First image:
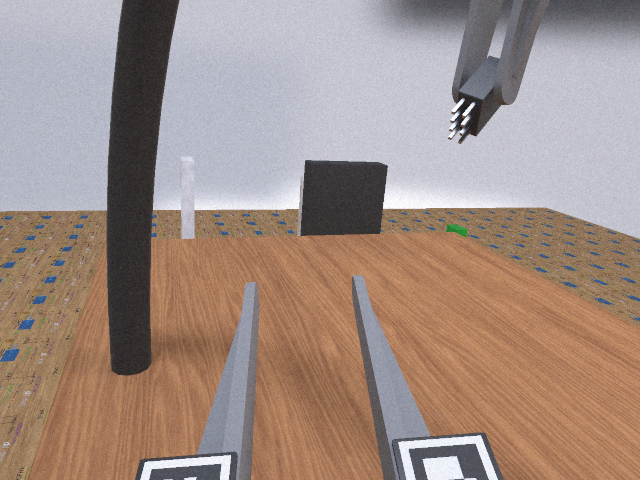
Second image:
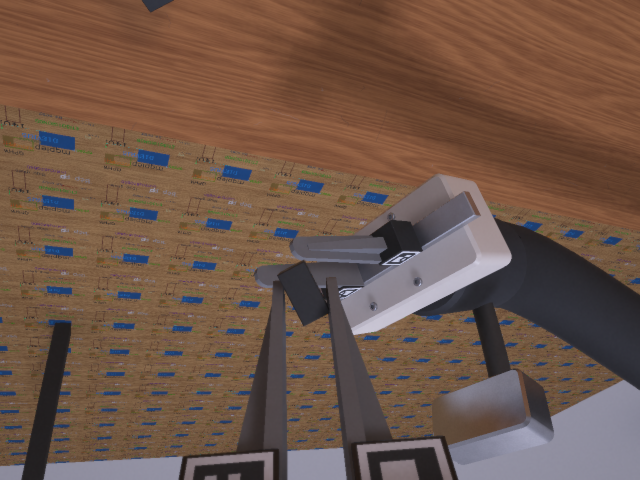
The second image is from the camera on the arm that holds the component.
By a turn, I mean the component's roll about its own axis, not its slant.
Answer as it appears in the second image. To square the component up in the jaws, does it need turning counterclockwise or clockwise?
clockwise
